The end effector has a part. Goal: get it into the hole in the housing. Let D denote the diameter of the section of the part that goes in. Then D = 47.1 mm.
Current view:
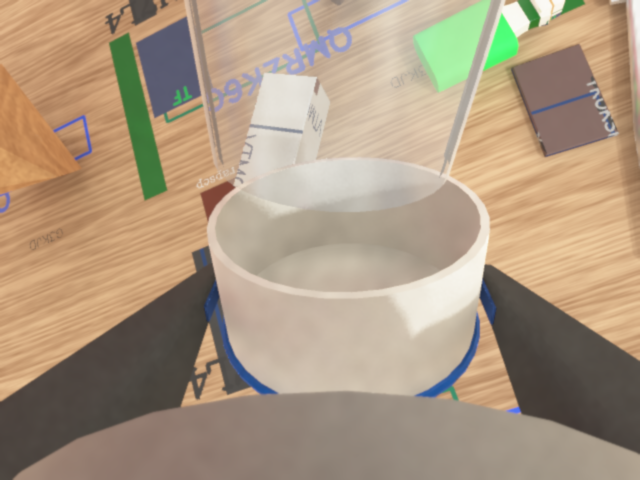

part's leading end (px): x=331, y=153
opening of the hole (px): x=345, y=211
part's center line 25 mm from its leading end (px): x=340, y=18
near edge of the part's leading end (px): x=331, y=211
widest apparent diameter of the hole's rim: 265 px
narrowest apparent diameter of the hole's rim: 132 px
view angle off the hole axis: 61°
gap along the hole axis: 14.4 mm
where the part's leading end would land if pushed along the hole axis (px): x=334, y=215
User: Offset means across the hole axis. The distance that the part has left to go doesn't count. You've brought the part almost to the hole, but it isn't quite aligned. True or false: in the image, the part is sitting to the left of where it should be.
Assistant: True
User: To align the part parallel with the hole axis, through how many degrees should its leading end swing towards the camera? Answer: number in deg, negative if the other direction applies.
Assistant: 1
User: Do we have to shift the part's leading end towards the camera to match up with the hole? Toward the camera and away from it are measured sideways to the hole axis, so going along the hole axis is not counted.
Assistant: no
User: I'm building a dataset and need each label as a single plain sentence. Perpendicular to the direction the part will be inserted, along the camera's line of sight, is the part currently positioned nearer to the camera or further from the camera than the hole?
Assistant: It is positioned nearer to the camera.
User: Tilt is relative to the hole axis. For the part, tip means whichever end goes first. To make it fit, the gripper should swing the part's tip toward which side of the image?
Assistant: Right
